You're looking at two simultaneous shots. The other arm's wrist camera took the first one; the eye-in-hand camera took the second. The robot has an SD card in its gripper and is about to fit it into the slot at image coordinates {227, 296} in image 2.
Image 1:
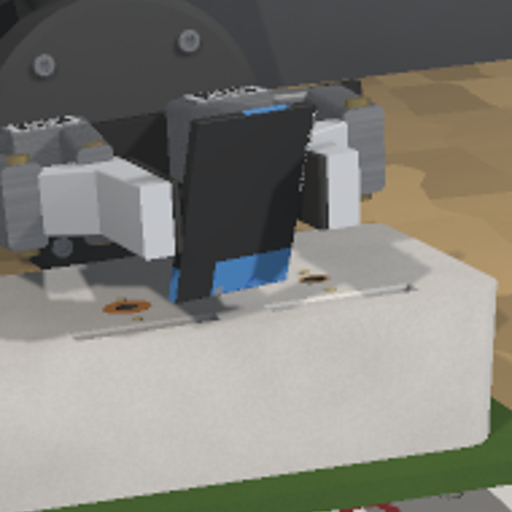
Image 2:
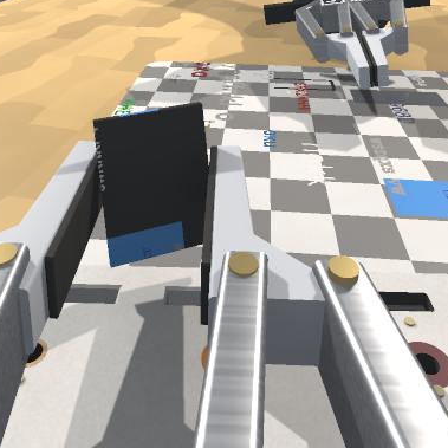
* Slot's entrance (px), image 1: [144, 327]
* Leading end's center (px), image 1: [228, 290]
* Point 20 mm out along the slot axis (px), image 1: [138, 218]
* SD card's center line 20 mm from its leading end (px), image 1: [244, 181]
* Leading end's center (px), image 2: [164, 252]
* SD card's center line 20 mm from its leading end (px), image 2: [154, 164]
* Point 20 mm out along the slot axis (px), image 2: [228, 214]
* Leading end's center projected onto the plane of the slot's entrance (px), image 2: [165, 275]
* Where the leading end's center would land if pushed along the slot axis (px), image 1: [229, 323]

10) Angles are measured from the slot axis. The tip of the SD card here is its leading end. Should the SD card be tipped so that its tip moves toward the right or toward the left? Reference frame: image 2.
Its tip should move toward the left.

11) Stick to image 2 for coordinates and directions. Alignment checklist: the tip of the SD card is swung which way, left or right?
right

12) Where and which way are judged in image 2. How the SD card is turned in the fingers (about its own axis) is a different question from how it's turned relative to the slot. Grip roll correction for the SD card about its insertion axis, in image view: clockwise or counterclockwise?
clockwise

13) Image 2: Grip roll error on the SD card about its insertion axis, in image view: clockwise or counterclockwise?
counterclockwise

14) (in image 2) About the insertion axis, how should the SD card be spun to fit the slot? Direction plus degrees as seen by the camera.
CW 20°

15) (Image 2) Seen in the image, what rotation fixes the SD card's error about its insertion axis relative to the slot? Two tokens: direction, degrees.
clockwise 20

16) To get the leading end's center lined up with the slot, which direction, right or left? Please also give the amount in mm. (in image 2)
14 mm right

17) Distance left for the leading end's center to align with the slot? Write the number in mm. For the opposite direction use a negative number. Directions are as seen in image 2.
-14

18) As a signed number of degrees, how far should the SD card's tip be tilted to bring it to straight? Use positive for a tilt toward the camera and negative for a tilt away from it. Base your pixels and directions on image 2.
-11°

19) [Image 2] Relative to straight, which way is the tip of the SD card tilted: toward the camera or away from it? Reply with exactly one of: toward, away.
toward

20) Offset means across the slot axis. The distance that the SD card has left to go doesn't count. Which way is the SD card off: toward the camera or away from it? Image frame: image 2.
Away from the camera, 7 mm.

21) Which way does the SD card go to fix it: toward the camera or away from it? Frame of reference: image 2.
Toward the camera, 7 mm.
